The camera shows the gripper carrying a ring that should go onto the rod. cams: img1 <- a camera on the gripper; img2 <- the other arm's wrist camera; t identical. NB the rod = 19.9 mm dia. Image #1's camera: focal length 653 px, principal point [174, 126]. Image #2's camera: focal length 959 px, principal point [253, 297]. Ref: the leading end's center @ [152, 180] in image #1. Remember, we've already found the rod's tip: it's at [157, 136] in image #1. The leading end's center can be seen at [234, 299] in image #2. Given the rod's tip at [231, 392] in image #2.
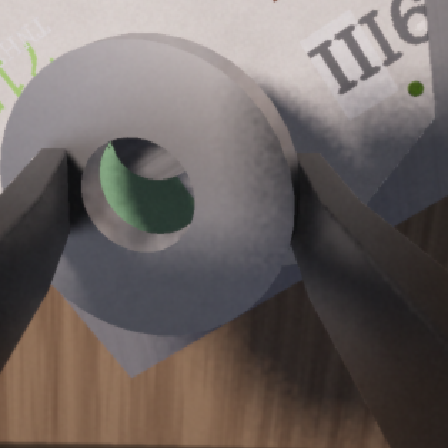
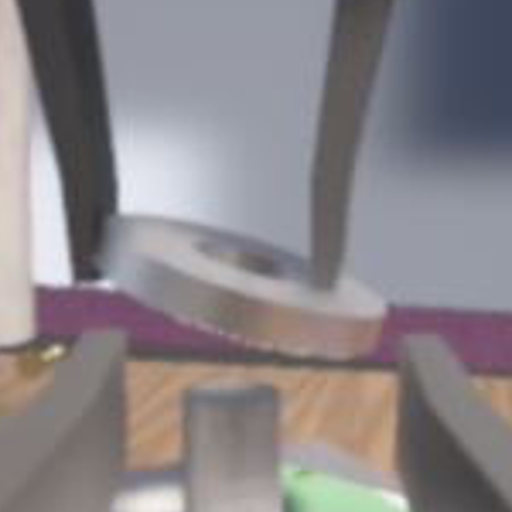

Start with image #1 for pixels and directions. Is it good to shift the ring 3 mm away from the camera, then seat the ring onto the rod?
Not yet. That move goes the wrong way. Tilt the ring's back end 18° right, pivoting on its leading end. Move the ring 3 mm towards the camera. Then push it straight on.
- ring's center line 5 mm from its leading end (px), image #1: [142, 190]
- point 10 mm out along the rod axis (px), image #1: [155, 152]
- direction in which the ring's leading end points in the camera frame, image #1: [0.32, -0.27, 0.91]
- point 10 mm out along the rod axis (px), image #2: [231, 342]
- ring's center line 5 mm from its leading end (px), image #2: [242, 275]
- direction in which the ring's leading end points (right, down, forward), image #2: [-0.30, 0.93, 0.22]
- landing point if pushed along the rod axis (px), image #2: [235, 388]
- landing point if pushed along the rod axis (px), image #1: [156, 149]
